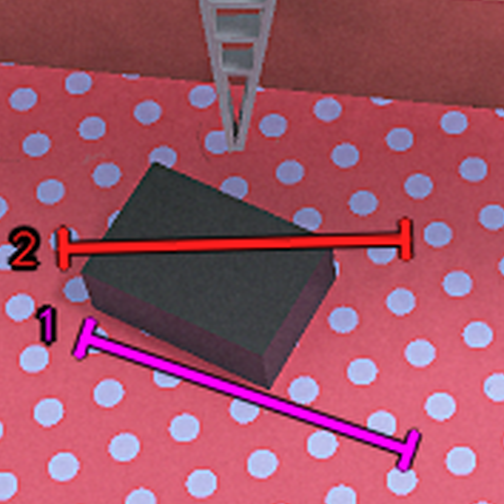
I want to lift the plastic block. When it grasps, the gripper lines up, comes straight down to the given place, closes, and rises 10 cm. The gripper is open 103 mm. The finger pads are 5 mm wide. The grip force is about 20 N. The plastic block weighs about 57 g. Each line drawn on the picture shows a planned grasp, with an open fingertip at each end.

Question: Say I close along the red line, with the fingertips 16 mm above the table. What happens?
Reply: It slips out as the fingers close.
